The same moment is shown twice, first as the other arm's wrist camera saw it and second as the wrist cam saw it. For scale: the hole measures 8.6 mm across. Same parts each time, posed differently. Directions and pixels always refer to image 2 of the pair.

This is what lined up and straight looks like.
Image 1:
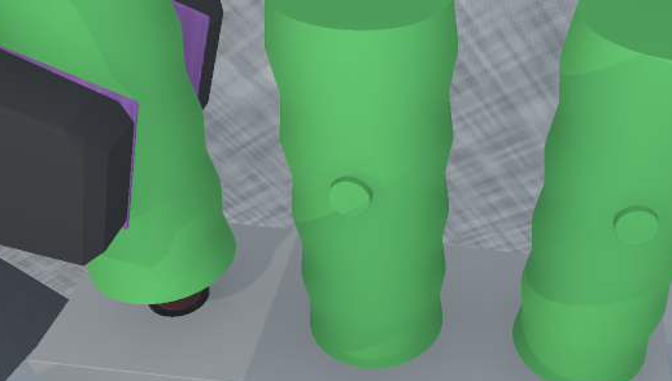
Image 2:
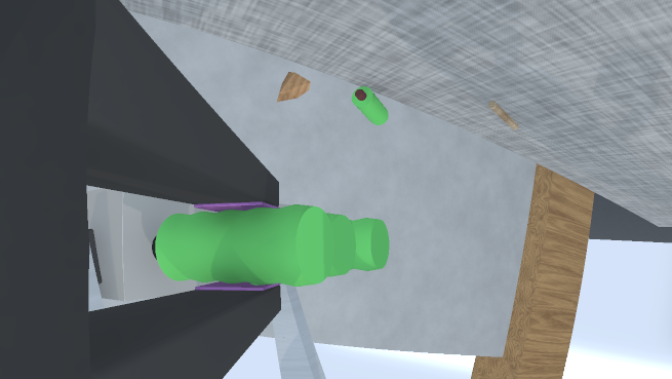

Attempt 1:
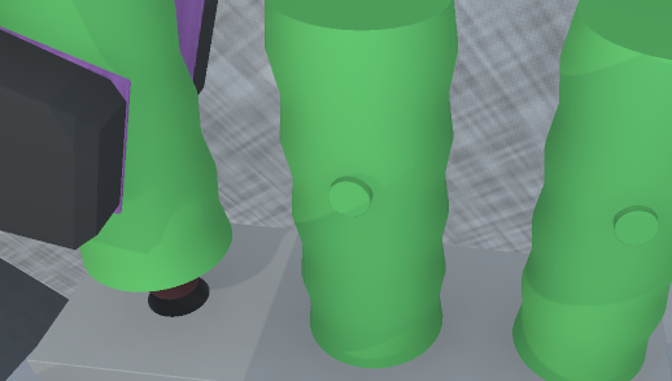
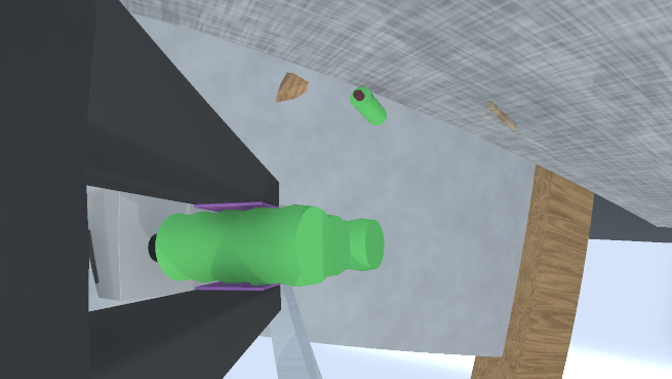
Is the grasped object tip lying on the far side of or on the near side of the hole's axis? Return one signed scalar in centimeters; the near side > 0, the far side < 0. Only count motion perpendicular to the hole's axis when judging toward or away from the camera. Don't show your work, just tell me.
+0.01
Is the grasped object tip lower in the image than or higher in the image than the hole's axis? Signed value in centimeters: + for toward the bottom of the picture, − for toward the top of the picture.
-0.01
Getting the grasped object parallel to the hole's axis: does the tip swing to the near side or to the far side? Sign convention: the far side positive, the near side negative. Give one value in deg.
0
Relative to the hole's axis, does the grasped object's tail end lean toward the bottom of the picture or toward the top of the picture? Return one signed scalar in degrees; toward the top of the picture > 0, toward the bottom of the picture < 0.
0

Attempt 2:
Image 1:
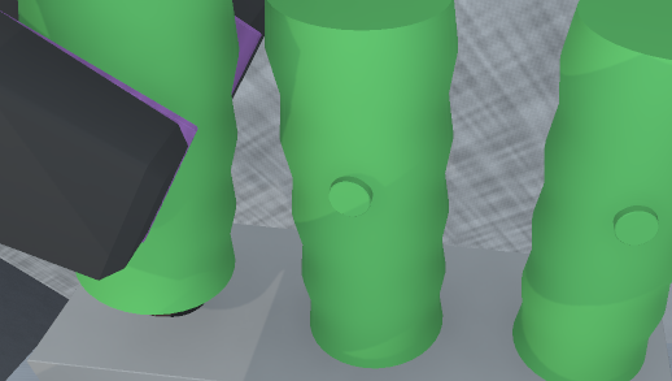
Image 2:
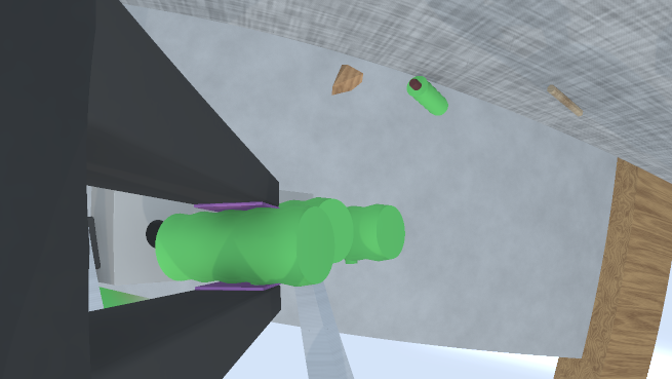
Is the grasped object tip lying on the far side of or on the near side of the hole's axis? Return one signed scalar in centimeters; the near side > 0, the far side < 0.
+0.01
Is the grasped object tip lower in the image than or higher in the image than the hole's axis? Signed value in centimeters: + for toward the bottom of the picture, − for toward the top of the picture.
+0.39
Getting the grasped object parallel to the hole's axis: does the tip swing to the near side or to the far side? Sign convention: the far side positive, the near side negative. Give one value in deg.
+12

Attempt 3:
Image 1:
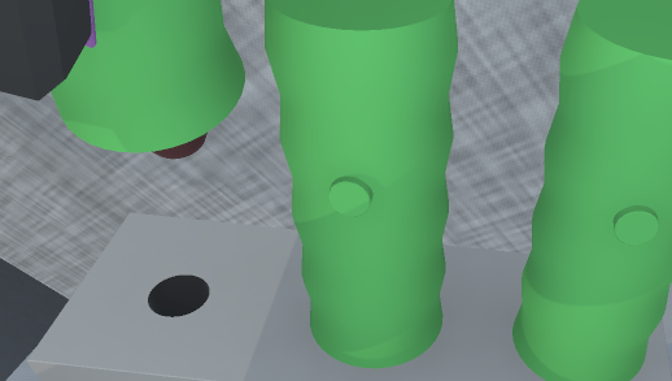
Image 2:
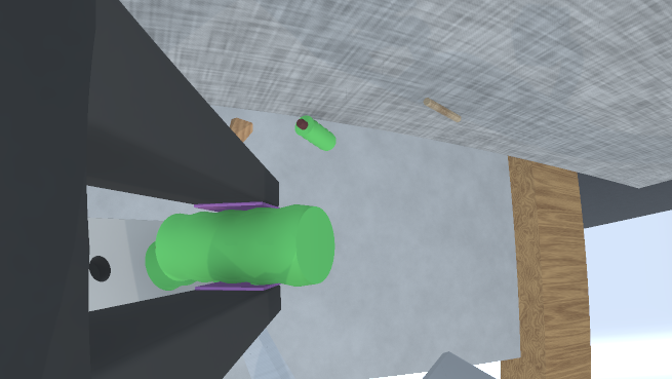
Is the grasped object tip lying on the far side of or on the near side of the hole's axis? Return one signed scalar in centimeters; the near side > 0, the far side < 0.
-0.65
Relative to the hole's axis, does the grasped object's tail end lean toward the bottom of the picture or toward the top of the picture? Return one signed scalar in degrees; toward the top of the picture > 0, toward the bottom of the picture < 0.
-13

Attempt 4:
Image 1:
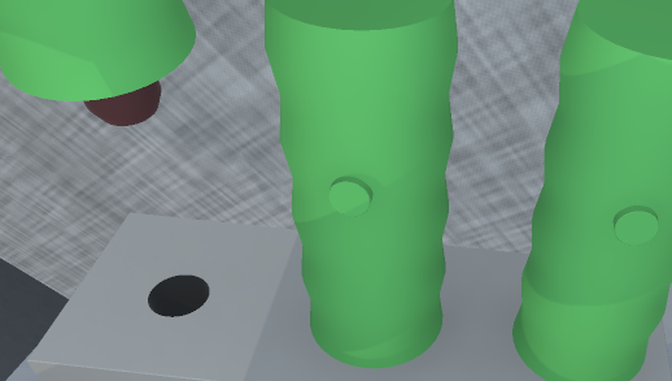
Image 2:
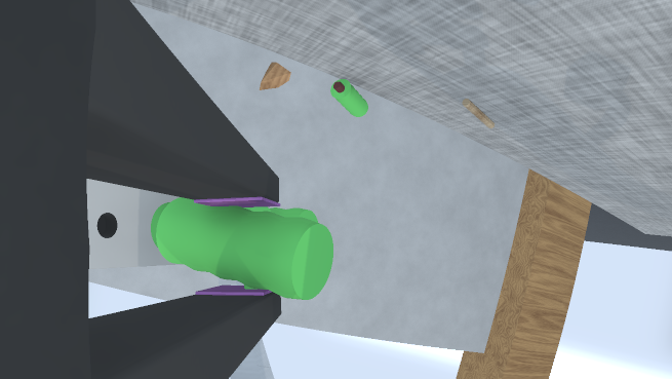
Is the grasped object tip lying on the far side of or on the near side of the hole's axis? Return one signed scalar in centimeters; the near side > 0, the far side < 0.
-0.18
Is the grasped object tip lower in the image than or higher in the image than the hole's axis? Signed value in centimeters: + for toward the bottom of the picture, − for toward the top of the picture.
-0.05
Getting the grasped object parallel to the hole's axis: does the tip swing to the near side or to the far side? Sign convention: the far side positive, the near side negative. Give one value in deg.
-1
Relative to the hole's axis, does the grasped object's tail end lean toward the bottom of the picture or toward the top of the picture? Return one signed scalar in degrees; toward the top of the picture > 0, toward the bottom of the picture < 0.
-7

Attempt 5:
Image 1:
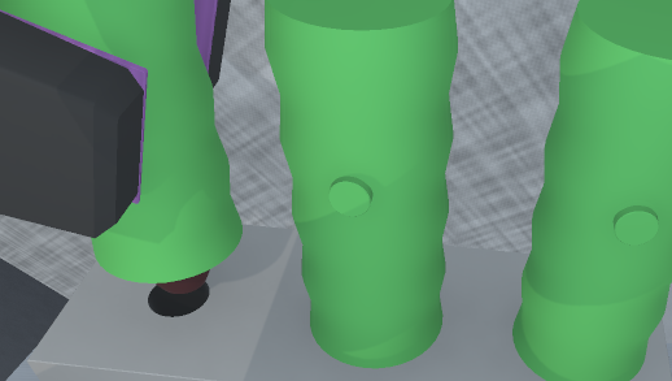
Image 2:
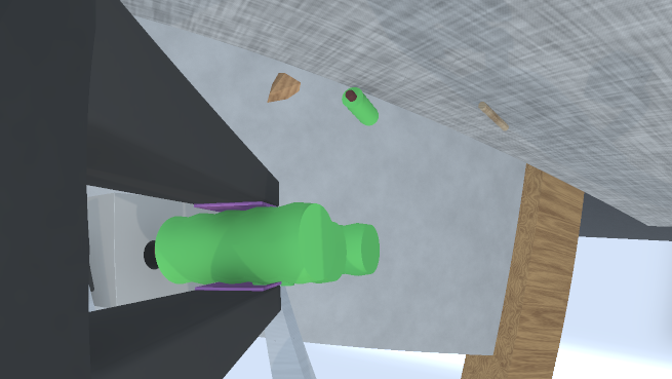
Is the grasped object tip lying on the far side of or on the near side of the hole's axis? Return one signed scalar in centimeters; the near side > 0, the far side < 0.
-0.09
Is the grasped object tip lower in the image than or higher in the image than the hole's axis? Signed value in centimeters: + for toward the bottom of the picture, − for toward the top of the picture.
-0.11
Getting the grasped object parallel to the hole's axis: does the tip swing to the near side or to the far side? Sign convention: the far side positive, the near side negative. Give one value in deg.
0
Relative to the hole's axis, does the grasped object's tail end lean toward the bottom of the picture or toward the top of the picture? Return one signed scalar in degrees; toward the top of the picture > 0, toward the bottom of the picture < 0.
+2
